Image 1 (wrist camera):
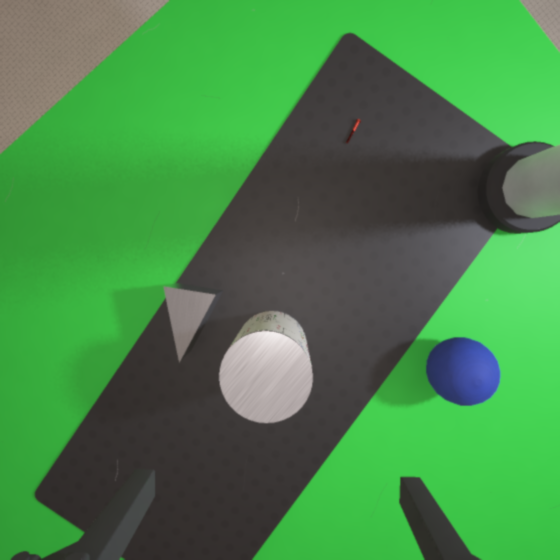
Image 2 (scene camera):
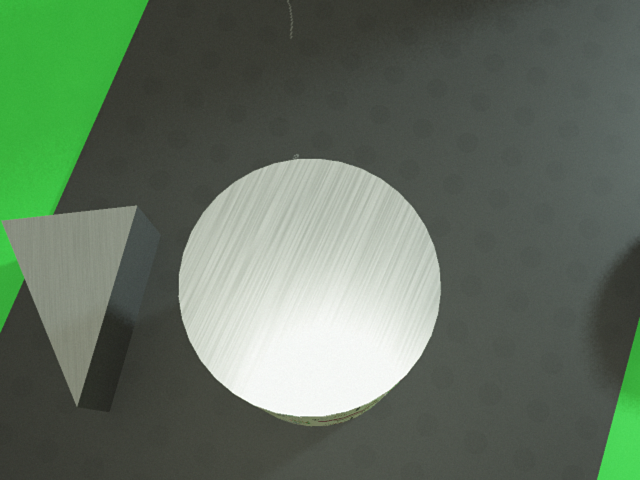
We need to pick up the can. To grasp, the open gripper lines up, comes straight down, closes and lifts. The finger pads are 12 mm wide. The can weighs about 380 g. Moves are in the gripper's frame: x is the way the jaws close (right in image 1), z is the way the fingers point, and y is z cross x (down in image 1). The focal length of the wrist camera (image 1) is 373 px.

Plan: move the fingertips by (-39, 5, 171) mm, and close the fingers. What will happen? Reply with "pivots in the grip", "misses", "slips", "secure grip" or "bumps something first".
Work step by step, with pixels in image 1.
Open fingertips: (180, 367) and (295, 370)
Their height above the table: 82 mm
Way in: a finger hits the can at (296, 387).
Answer: bumps something first

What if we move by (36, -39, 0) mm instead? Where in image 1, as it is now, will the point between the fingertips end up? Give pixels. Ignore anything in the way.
(367, 394)

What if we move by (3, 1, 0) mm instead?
(282, 488)

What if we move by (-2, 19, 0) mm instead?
(270, 530)

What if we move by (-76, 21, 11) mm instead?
(106, 510)

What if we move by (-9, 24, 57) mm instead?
(264, 463)

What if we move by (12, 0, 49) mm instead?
(301, 431)

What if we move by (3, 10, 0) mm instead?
(283, 509)

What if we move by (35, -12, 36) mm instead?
(348, 421)
